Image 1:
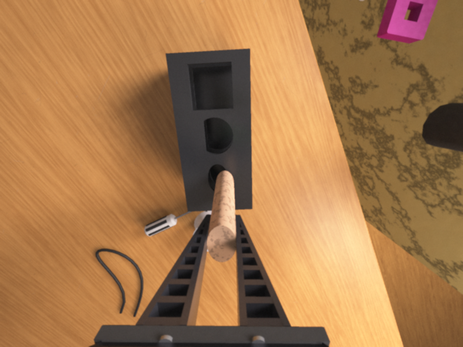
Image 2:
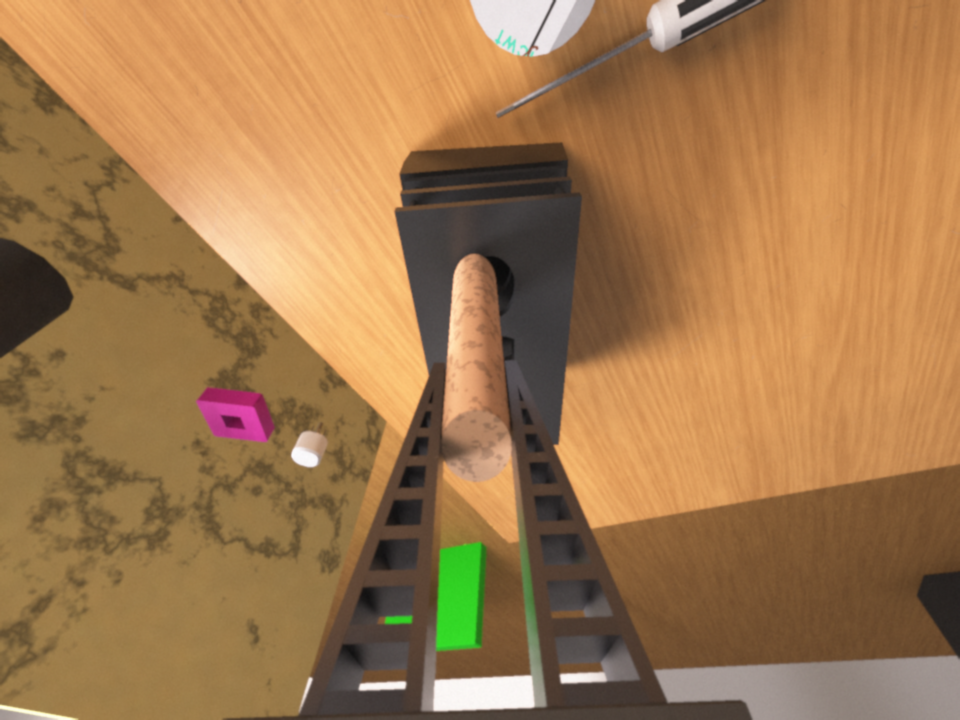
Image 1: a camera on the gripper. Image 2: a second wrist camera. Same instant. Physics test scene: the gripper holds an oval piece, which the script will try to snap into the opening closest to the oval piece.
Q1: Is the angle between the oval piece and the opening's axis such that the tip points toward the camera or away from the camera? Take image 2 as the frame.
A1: Away
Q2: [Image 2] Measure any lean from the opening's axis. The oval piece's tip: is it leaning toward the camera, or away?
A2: away
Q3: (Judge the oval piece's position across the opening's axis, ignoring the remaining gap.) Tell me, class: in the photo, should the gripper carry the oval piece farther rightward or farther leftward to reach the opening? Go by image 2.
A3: It should carry it farther rightward.
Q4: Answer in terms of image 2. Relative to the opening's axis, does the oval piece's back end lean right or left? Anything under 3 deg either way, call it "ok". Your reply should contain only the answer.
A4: ok
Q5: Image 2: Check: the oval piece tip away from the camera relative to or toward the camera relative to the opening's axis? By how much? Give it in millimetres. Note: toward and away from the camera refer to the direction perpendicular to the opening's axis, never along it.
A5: Toward, 5 mm
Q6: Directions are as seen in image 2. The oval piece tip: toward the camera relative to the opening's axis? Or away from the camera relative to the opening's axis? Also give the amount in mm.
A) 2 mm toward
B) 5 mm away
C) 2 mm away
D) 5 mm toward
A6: D
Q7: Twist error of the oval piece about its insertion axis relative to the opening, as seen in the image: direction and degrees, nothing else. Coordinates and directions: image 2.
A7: clockwise 3°
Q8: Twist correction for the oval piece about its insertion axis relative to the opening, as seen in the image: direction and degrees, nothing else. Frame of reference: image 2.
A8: counterclockwise 3°
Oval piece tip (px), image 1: [224, 183]
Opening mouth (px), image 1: [218, 178]
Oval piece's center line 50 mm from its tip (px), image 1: [223, 206]
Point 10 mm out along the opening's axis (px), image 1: [217, 182]
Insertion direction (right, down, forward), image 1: [0.01, -0.34, 0.94]
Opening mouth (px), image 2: [491, 289]
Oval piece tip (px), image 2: [474, 285]
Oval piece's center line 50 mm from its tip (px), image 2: [475, 346]
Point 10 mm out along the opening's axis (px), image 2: [492, 300]
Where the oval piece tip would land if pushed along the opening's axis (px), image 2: [474, 281]
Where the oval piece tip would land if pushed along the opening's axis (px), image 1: [225, 182]
